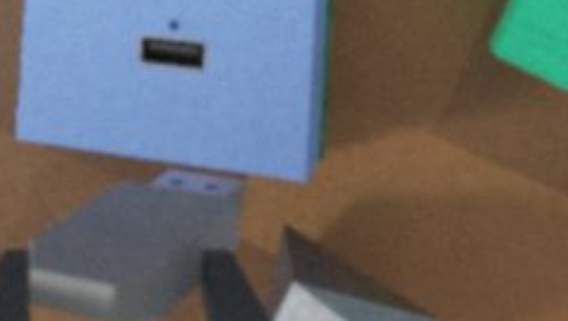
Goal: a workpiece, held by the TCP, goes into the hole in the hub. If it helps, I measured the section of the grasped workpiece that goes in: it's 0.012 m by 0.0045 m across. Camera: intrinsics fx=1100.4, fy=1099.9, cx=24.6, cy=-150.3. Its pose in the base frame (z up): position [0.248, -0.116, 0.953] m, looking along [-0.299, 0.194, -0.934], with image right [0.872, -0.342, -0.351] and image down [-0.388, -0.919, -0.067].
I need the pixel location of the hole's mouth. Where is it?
(172, 52)
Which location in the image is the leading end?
(207, 189)
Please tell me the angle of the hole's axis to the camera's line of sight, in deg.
14°
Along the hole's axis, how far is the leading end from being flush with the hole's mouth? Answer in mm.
Can't tell exactly from nearly end-on: roughly 31 to 54 mm. A look from the side would settle it.
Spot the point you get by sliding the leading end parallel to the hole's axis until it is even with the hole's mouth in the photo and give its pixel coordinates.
(254, 136)
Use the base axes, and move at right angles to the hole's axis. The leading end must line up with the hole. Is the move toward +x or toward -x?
-x
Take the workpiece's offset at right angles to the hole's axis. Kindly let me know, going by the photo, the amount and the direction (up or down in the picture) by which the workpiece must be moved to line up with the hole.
Up, 14.9 mm
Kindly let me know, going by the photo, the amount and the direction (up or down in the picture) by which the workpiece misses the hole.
Down, 14.9 mm
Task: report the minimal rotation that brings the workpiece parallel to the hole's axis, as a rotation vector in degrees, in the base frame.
[0, 9, 0]
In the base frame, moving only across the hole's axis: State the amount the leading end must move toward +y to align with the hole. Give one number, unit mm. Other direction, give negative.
19.6
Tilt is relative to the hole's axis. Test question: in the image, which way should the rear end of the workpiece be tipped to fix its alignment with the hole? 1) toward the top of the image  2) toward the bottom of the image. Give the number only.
1
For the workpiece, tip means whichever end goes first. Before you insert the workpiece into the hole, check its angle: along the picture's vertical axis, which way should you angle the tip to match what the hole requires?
Down
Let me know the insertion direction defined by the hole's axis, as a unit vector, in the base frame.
[0.00, 0.00, -1.00]
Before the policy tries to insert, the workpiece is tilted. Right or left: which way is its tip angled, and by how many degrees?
Right, 9 degrees
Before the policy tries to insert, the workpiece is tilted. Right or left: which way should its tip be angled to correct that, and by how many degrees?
Left, 9 degrees
